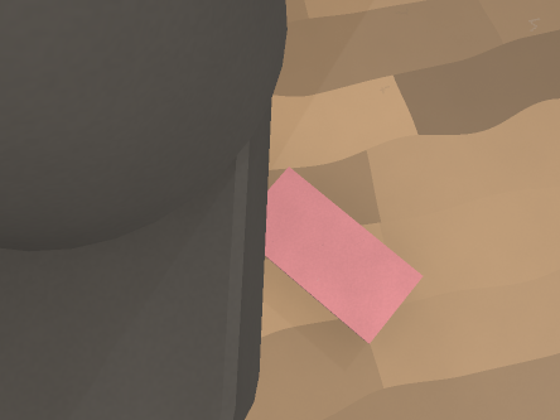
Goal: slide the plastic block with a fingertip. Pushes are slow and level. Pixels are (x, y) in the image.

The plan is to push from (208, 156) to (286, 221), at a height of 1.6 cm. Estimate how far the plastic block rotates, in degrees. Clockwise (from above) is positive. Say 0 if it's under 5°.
0
